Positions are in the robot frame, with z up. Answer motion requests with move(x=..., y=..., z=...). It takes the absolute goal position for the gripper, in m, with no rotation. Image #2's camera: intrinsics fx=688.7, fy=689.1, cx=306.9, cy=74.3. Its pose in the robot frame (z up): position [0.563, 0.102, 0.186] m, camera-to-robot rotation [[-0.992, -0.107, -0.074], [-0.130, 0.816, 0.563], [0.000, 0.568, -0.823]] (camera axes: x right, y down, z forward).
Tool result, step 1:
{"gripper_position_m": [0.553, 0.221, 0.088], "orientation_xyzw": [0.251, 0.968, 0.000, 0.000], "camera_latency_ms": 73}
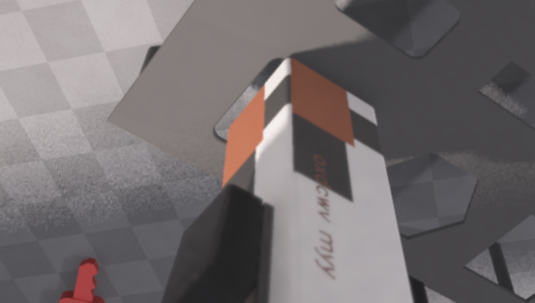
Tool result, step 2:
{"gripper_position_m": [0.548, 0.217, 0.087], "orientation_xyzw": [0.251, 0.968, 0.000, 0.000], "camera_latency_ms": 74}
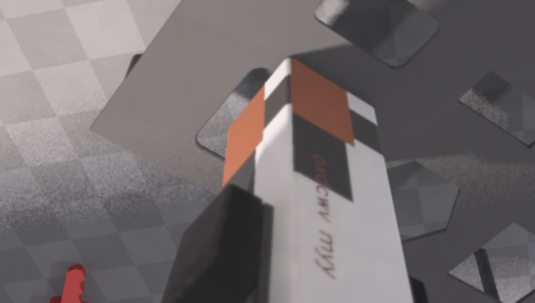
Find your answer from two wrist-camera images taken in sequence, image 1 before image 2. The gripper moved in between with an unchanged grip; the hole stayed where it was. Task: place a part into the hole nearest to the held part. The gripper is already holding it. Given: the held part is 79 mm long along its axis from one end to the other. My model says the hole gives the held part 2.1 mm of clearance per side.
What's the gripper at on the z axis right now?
0.087 m
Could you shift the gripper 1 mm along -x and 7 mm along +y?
move(x=0.547, y=0.224, z=0.087)
